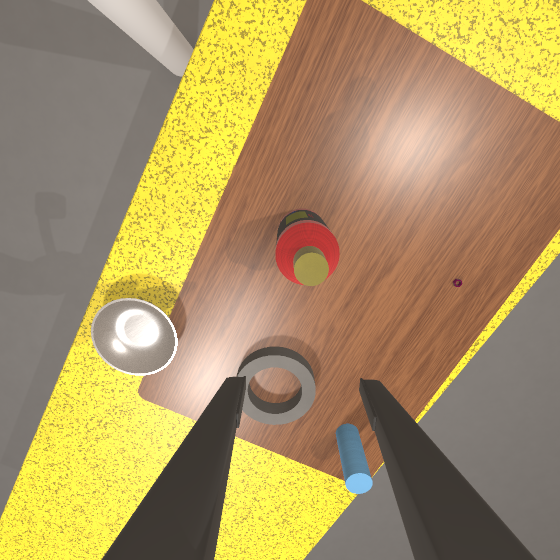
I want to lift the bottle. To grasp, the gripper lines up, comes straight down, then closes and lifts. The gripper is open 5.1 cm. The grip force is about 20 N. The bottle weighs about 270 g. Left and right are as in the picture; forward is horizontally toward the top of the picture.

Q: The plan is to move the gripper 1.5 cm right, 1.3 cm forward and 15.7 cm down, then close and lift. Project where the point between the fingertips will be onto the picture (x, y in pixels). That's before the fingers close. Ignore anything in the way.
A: [310, 263]

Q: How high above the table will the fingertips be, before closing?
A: 14.1 cm

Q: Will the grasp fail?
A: No.

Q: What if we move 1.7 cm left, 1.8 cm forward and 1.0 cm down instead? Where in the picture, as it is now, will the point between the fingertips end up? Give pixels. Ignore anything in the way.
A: [265, 336]

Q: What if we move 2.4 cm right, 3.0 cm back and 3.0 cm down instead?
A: [342, 397]
